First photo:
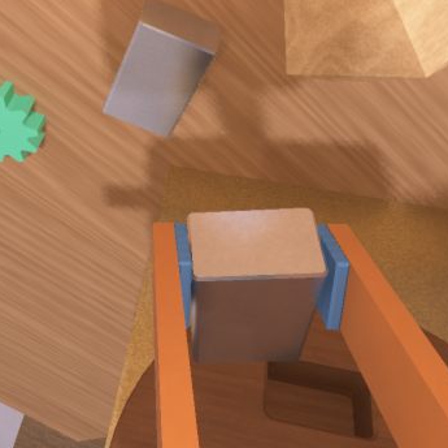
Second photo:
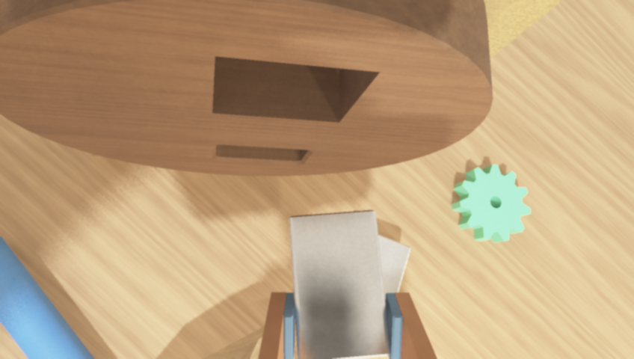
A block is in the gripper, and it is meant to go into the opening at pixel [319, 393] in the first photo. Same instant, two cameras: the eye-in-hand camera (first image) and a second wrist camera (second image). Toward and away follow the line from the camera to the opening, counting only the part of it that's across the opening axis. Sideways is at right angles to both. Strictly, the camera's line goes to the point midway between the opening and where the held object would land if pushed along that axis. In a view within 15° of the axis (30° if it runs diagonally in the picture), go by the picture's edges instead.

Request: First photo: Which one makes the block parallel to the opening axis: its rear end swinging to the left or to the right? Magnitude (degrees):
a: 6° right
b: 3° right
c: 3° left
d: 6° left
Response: b
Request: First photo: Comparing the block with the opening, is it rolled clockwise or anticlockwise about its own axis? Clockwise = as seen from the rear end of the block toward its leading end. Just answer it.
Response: anticlockwise
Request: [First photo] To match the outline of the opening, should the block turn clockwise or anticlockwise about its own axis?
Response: clockwise
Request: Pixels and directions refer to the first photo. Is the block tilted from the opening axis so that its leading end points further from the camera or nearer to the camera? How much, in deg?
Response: further, 4°
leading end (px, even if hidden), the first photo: [242, 330]
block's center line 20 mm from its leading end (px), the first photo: [248, 289]
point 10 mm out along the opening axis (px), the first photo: [329, 376]
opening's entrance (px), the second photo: [261, 155]
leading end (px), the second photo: [331, 217]
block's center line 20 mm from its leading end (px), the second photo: [337, 288]
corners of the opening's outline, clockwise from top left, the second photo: [216, 145], [310, 151], [300, 164], [215, 159]
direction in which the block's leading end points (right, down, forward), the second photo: [-0.08, -0.97, 0.24]
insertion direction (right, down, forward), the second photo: [0.00, -0.98, 0.21]
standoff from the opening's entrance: 15.9 mm
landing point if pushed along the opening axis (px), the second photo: [331, 162]
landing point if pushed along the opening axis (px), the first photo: [234, 360]
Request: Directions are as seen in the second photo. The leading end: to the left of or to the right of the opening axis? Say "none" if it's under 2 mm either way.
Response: right
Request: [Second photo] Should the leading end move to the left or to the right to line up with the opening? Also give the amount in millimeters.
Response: left, 19.8 mm
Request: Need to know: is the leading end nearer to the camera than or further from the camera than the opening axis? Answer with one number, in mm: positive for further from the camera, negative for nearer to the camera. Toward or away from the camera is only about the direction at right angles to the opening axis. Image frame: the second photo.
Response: 7.1
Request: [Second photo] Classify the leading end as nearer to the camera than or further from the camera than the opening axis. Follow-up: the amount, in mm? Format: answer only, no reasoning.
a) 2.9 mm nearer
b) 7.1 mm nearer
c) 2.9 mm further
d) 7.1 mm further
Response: d
